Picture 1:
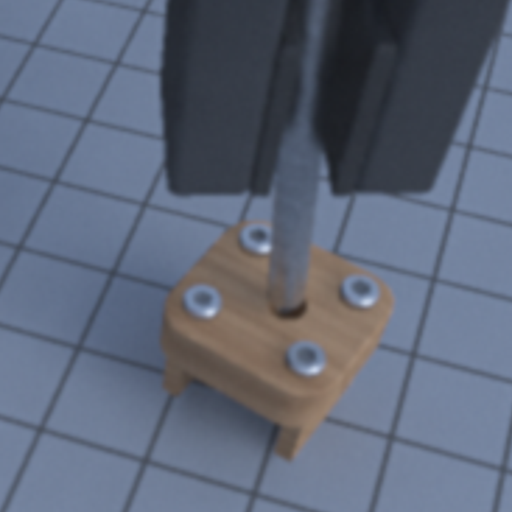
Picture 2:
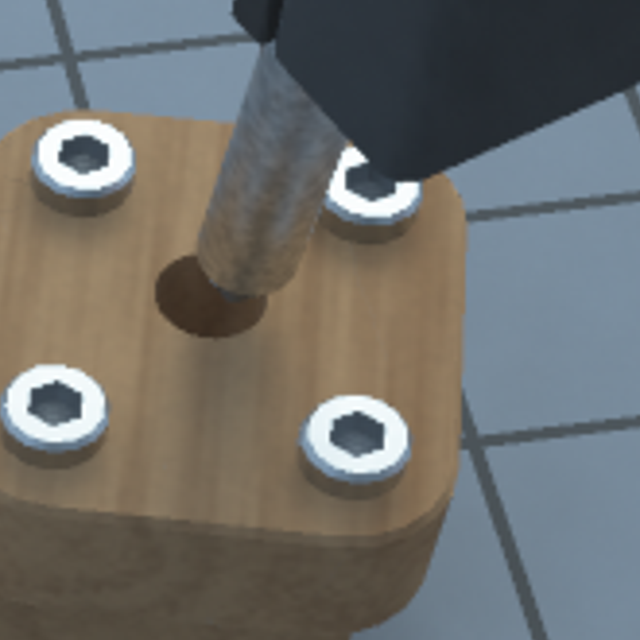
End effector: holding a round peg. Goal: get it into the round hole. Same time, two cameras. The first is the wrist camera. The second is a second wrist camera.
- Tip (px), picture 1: (284, 308)
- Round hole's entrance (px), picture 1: (287, 305)
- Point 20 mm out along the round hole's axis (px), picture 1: (318, 193)
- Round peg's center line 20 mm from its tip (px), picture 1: (295, 200)
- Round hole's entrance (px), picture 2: (211, 294)
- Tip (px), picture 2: (233, 292)
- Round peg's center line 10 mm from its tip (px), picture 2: (280, 161)
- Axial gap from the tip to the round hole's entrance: 0.0002 m
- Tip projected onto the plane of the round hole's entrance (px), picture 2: (232, 295)
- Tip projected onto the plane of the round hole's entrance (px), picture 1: (283, 310)

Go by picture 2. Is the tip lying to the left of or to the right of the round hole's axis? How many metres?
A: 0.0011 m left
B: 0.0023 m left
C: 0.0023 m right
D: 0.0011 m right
D

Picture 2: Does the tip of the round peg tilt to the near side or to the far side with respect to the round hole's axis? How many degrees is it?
4.8° to the far side

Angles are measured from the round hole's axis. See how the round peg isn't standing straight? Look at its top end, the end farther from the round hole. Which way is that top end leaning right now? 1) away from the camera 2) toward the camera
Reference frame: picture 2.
2

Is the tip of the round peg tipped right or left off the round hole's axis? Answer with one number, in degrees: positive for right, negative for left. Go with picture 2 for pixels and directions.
-5.6

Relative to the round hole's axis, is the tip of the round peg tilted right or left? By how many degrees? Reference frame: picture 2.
5.6° left

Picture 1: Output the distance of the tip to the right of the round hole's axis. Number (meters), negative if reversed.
-0.0003
